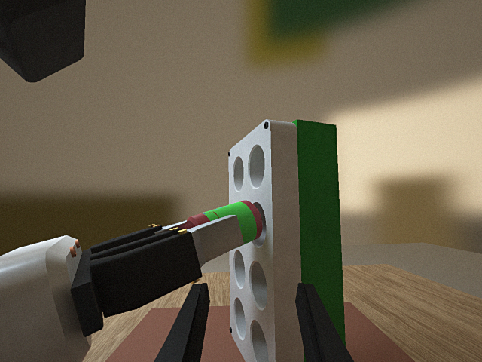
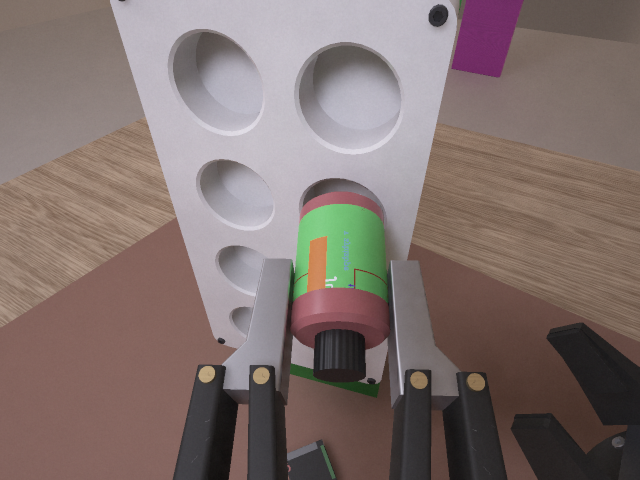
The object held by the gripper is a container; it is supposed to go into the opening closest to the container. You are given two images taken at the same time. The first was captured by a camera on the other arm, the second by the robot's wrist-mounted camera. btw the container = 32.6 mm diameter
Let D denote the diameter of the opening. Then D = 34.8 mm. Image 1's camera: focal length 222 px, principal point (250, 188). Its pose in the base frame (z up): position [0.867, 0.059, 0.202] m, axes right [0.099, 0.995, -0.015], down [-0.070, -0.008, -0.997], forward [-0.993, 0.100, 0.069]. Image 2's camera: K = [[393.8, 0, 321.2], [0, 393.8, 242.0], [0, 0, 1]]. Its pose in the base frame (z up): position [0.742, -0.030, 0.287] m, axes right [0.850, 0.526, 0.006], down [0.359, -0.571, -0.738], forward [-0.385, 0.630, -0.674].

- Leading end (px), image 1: (251, 218)
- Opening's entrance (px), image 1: (256, 224)
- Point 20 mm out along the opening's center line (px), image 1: (233, 225)
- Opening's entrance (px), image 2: (341, 217)
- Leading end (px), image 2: (341, 215)
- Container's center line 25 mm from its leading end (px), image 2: (340, 270)
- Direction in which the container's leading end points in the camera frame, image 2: [0.04, -0.83, 0.55]
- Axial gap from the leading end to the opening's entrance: 5.0 mm
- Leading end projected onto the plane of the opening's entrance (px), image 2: (344, 207)
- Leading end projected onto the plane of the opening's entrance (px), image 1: (256, 218)
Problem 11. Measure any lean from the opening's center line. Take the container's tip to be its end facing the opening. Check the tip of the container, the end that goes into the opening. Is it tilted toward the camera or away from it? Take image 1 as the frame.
Away from it
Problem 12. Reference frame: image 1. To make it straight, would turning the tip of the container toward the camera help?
Yes
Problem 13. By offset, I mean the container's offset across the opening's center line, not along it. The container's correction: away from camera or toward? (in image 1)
Away from the camera.
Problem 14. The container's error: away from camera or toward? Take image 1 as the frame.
Toward the camera.
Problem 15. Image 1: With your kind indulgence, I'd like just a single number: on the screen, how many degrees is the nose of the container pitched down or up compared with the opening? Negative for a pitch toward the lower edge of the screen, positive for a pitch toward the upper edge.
+15°
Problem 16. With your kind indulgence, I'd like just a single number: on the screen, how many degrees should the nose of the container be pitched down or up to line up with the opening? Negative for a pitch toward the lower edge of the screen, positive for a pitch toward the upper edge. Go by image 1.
-15°
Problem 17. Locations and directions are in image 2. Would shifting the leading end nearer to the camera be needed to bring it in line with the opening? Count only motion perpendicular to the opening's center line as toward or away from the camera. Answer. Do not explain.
No
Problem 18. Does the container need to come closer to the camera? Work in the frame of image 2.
No.
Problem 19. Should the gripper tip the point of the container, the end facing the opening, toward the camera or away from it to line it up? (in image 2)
Away from it
